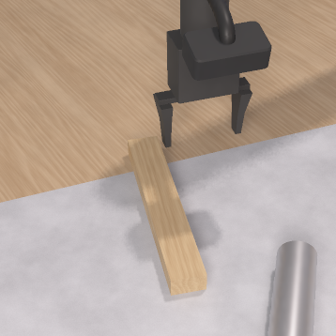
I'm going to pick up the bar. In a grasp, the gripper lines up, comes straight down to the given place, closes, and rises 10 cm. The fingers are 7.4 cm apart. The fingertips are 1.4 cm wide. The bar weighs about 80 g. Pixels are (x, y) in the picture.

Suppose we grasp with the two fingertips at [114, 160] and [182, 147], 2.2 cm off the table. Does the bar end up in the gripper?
No.
